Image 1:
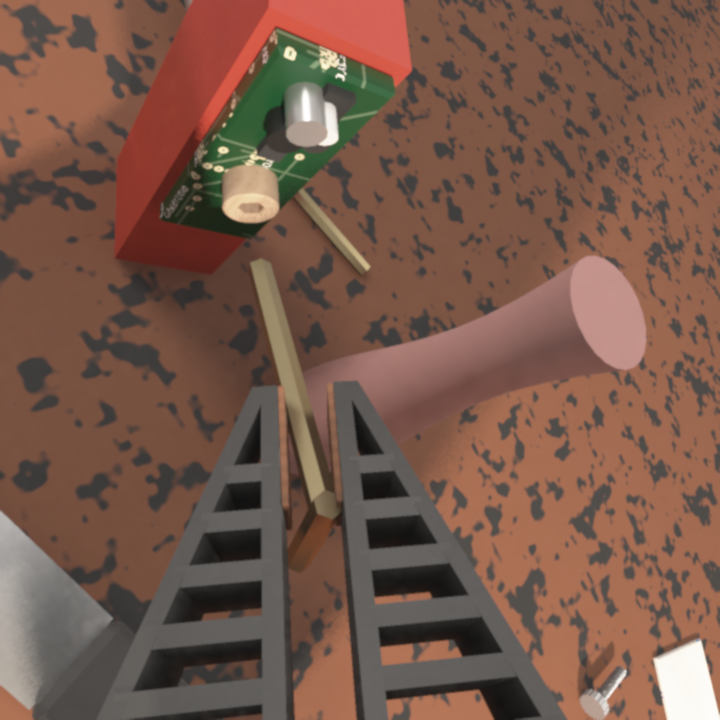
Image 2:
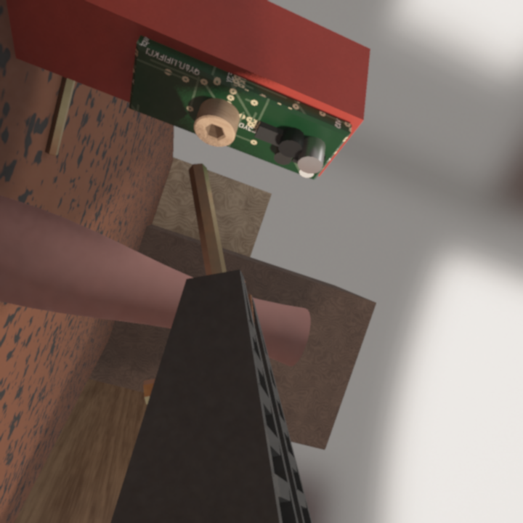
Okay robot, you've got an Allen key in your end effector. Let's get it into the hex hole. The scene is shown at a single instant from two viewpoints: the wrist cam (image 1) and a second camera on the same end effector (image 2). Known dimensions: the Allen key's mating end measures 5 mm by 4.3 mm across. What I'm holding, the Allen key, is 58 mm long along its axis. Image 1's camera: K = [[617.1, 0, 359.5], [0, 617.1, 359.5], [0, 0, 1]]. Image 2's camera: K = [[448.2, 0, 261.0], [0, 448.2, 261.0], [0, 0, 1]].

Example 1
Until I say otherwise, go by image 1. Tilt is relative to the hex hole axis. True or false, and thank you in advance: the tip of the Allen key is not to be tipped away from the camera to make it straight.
True

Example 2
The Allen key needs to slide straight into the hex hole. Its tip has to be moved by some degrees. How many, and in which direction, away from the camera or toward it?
21 degrees, toward the camera.

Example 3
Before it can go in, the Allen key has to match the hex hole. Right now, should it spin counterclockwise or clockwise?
clockwise

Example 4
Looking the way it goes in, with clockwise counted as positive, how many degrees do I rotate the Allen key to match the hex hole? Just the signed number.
+13

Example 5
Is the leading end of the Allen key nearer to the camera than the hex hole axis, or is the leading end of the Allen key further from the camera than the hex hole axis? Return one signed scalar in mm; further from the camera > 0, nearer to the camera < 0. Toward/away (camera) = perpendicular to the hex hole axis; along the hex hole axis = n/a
2.1

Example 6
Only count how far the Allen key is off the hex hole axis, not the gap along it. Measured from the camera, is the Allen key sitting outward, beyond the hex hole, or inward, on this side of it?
Outward
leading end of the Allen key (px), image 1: (259, 266)
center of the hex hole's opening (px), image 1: (251, 210)
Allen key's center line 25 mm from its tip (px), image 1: (284, 360)
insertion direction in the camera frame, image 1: [-0.08, -0.96, 0.27]
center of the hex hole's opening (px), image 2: (214, 132)
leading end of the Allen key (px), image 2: (197, 167)
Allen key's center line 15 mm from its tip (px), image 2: (206, 216)
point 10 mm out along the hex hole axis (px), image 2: (205, 159)
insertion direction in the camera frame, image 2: [0.18, -0.86, 0.48]
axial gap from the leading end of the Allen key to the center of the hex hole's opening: 11.9 mm
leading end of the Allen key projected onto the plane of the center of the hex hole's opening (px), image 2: (207, 135)
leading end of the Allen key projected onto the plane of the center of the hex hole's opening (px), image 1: (257, 215)
